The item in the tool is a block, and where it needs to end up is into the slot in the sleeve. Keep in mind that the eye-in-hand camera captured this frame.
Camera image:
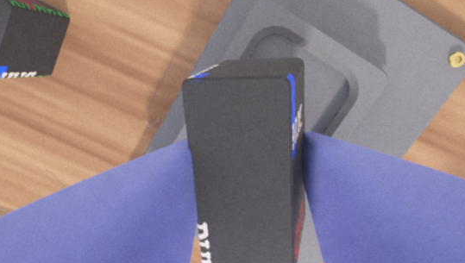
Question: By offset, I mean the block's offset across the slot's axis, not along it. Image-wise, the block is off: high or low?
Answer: Low
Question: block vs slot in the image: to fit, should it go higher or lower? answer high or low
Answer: high
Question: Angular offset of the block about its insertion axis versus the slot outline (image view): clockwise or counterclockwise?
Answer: counterclockwise
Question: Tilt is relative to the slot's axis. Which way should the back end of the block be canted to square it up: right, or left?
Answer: It should be canted right.
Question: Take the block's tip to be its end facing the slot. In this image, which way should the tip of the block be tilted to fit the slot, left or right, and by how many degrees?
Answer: Left, 8 degrees
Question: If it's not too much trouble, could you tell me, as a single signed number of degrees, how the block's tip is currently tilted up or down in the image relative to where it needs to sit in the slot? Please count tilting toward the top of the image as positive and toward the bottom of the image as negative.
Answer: +8°
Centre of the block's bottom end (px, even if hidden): x=265, y=144
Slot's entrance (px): x=260, y=137
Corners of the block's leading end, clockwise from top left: x=222, y=61, x=302, y=58, x=303, y=218, x=234, y=213
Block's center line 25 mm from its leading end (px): x=243, y=183
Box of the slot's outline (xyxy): [171, 25, 359, 235]
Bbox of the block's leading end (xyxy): [222, 58, 303, 218]
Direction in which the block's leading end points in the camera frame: [0.25, -0.34, 0.91]
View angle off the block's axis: 23°
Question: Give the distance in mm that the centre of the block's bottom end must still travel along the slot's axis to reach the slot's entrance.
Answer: Hard to tell from nearly end-on: about 1 to 13 mm. A side view would help.
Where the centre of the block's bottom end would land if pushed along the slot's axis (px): x=265, y=140
